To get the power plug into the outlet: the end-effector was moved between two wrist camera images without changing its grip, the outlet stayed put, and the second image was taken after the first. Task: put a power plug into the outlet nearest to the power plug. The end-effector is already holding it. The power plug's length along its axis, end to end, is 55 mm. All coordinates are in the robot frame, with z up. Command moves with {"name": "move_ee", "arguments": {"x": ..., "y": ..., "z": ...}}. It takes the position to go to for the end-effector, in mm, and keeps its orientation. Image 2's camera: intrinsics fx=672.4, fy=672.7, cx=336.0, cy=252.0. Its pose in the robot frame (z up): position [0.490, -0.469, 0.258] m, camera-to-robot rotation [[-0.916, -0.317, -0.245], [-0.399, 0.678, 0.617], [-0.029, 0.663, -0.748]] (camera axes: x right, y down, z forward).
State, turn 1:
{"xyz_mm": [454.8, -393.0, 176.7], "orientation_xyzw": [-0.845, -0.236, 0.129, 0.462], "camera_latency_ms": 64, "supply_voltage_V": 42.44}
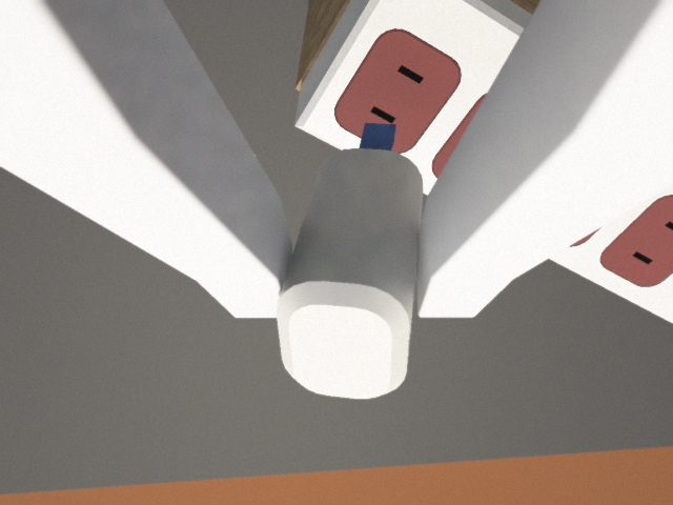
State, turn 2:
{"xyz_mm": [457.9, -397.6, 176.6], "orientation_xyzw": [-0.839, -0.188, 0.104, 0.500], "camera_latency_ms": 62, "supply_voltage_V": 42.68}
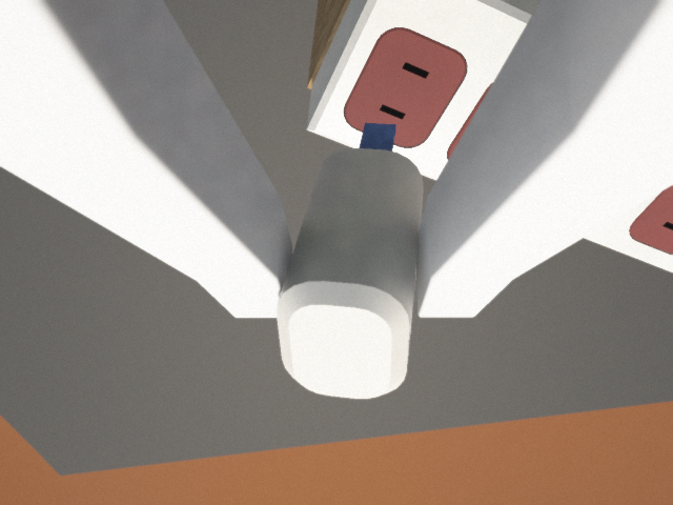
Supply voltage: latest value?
42.68 V
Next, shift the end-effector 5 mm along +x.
{"name": "move_ee", "arguments": {"x": 462.9, "y": -397.6, "z": 176.6}}
